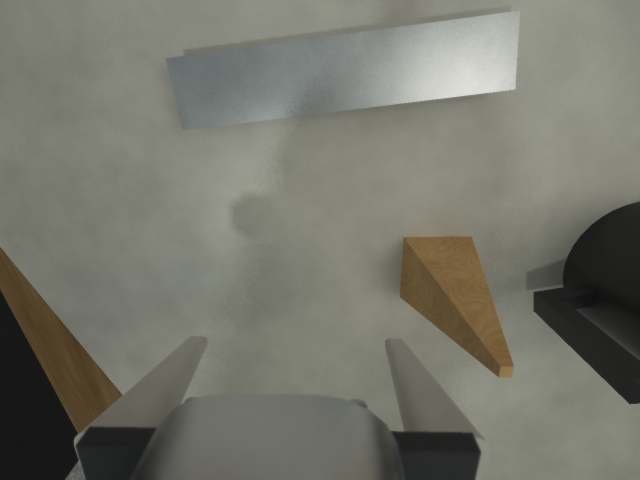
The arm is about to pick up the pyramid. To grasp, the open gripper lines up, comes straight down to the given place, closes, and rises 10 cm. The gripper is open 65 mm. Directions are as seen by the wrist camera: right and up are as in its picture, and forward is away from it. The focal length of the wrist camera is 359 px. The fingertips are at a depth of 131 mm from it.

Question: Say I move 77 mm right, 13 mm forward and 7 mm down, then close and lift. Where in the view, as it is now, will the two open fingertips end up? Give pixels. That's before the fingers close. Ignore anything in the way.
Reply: [407, 349] and [570, 351]

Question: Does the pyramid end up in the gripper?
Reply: Yes.

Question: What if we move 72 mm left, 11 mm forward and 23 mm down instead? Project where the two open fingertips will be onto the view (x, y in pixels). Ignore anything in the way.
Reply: [36, 391] and [198, 394]

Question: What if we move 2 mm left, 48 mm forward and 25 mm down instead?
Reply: [234, 363] and [363, 364]

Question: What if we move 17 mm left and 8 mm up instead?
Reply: [162, 320] and [339, 322]

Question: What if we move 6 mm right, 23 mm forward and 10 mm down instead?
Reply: [237, 348] and [388, 350]

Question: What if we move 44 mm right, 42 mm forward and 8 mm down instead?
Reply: [324, 332] and [459, 334]

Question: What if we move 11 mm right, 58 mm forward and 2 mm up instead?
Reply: [263, 305] and [386, 307]
